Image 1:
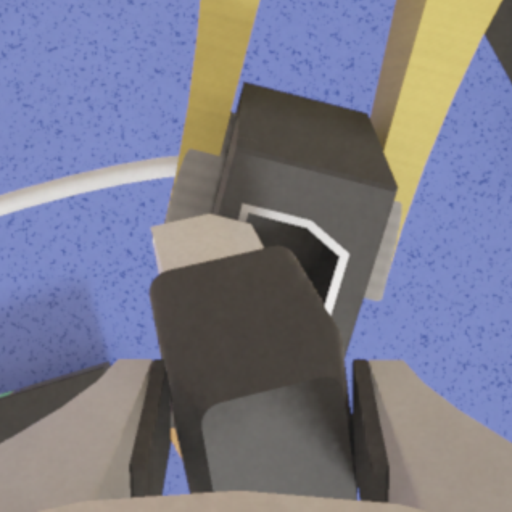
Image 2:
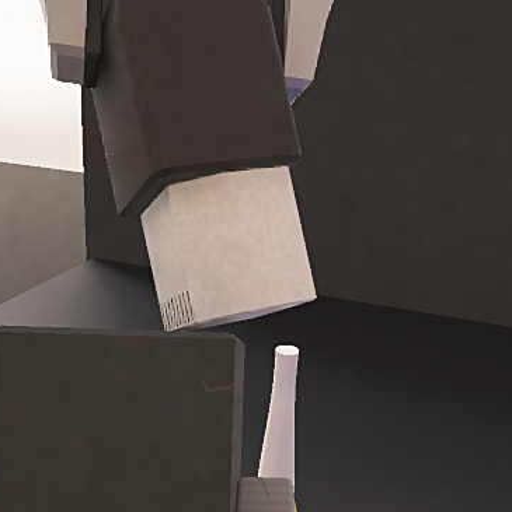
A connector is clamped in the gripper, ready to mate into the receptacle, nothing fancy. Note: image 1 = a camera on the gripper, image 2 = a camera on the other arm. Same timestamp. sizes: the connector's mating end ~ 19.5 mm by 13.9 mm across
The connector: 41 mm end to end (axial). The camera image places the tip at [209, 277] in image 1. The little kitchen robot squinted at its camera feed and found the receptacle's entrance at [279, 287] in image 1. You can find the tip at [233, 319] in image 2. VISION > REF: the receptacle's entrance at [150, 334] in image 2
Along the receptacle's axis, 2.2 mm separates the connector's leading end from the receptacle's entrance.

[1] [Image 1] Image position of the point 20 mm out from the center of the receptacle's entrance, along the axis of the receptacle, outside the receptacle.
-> [281, 359]
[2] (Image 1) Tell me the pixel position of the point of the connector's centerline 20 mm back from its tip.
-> [239, 353]
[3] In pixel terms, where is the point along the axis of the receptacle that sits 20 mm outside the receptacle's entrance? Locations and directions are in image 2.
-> [156, 175]
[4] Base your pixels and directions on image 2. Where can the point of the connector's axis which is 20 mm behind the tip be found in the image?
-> [199, 163]
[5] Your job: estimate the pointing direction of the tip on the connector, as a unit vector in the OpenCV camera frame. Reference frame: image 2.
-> [0.21, 0.98, -0.01]
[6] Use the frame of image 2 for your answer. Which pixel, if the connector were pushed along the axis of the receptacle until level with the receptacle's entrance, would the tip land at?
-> [232, 336]
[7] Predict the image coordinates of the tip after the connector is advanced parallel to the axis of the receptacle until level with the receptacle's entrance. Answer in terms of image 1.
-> [210, 270]
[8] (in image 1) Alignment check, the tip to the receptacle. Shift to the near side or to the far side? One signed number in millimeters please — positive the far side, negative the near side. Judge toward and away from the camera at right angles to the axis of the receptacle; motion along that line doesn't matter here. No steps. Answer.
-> 2
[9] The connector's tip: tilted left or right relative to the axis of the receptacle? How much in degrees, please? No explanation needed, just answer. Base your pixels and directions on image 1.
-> 14 deg left
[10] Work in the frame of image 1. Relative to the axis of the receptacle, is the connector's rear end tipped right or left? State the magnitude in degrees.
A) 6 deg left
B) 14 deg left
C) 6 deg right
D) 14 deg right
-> D
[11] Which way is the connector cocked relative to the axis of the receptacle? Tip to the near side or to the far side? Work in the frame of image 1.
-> Near side
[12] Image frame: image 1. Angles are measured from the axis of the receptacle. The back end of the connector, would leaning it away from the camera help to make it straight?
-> No
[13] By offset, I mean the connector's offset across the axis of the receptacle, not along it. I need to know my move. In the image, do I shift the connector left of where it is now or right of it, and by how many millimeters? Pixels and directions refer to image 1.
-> Right of it, 10 mm
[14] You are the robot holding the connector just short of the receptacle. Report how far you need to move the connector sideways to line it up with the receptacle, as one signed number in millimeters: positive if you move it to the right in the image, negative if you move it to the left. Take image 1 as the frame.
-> +10 mm
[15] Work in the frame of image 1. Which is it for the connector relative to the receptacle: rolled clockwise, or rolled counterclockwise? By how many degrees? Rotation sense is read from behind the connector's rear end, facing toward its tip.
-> 23 deg counterclockwise
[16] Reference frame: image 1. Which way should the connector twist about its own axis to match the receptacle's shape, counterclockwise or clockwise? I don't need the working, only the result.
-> Clockwise
